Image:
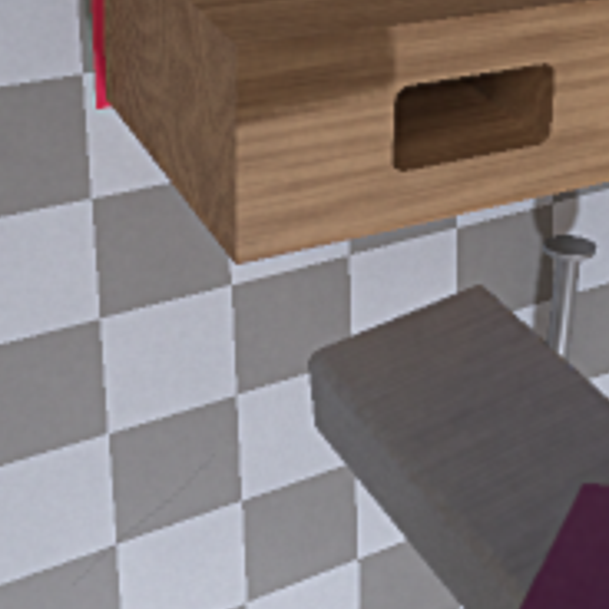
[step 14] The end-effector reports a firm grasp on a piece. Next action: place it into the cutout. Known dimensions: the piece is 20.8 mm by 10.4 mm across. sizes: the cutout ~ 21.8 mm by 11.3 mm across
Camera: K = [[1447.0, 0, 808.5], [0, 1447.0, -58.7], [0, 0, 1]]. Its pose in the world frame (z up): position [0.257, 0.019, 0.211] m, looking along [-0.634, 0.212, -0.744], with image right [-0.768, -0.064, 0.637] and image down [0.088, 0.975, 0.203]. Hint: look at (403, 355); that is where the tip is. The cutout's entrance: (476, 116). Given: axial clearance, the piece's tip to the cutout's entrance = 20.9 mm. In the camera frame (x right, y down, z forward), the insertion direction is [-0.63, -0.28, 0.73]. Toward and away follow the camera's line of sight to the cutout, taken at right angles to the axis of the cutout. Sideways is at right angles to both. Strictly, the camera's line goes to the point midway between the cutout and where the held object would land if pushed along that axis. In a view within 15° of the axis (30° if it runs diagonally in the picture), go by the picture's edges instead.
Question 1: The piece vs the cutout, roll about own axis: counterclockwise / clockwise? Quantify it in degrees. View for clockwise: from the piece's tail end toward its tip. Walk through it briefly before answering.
Across its tip, its midline runs from (311, 395) to (487, 319)
Matched to the cutout, that would run from (311, 384) to (487, 329)
So it's rolled about 7° counterclockwise
So: 7° counterclockwise
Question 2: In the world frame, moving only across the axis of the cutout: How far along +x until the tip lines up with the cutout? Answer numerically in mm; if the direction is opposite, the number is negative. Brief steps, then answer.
Move toward the bottom of the picture ≈ -25.0 mm, along [0.75, 0.66, -0.05]
Move to the far side ≈ -0.6 mm, along [-0.66, 0.75, -0.06]
x: -25.0 × 0.75 + -0.6 × -0.66 = -18.4 mm
So: -18.4
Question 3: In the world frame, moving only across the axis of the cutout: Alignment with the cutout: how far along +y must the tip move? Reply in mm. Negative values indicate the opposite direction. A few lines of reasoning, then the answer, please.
Move toward the bottom of the picture ≈ -25.0 mm, along [0.75, 0.66, -0.05]
Move to the far side ≈ -0.6 mm, along [-0.66, 0.75, -0.06]
y: -25.0 × 0.66 + -0.6 × 0.75 = -17.0 mm
So: -17.0
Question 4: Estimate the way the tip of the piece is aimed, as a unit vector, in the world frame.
[0.04, -0.10, -0.99]
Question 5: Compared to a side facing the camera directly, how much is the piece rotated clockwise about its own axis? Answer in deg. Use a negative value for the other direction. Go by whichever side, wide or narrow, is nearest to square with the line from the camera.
29
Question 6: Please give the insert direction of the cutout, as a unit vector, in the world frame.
[0.00, -0.07, -1.00]
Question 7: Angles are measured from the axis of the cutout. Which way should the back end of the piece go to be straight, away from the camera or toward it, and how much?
Toward the camera, 3 degrees.
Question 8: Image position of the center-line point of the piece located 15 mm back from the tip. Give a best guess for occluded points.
(472, 427)
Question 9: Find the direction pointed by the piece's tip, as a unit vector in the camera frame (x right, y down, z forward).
[-0.66, -0.29, 0.69]
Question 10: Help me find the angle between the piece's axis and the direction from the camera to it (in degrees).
43
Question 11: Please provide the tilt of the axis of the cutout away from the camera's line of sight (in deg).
36
